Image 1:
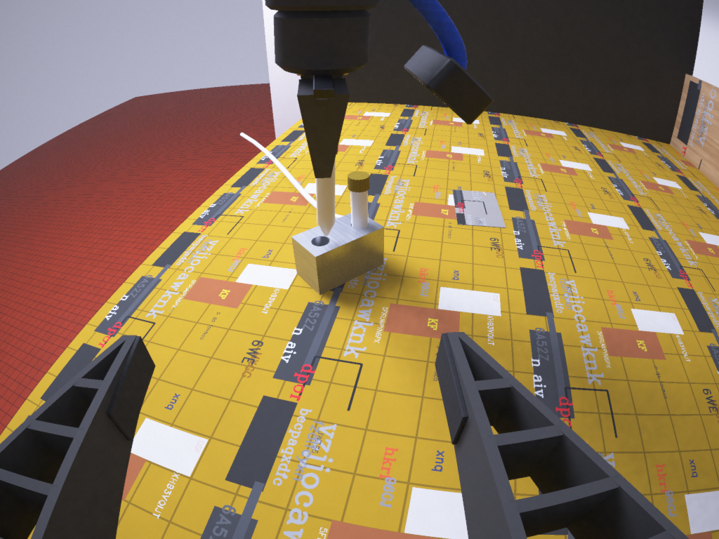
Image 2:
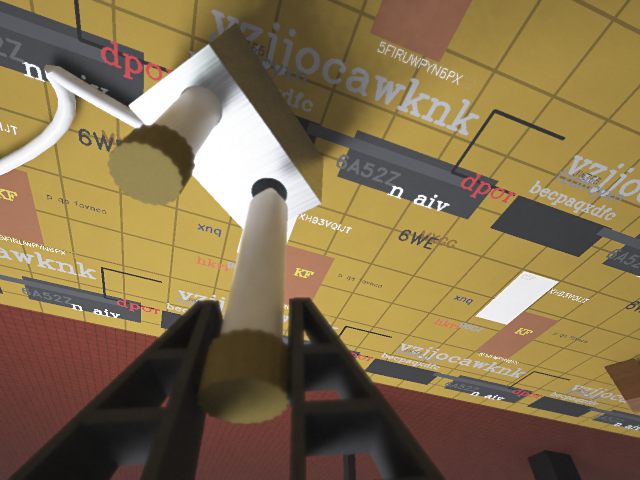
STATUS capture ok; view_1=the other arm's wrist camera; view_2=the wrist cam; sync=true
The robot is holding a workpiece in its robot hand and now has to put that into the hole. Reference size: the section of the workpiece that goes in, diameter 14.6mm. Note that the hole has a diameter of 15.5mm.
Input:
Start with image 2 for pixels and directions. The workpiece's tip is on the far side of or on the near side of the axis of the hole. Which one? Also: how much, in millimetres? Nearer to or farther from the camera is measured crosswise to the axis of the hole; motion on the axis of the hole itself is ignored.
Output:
near side, 5.7 mm
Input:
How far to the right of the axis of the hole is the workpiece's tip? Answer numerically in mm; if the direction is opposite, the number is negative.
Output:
0.4
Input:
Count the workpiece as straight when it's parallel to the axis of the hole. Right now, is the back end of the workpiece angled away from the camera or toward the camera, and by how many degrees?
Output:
Toward the camera, 4 degrees
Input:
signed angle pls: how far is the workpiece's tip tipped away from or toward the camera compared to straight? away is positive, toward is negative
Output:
+4°
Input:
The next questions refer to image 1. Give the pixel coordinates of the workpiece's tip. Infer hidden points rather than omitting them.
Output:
(326,234)
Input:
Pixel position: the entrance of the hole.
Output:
(320,241)
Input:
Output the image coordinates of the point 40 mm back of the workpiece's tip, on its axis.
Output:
(325,192)
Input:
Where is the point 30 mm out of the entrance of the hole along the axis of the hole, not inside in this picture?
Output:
(317,209)
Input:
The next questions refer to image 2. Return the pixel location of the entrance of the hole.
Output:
(269,193)
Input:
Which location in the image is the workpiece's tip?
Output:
(270,191)
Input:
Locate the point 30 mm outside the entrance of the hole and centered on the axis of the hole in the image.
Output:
(257,239)
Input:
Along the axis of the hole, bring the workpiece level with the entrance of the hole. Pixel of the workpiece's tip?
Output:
(272,182)
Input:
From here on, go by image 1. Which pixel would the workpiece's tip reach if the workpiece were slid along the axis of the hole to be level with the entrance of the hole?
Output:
(326,241)
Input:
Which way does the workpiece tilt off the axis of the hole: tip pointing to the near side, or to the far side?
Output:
far side
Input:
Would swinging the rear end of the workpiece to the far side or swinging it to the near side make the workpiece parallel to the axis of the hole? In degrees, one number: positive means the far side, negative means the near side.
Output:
5
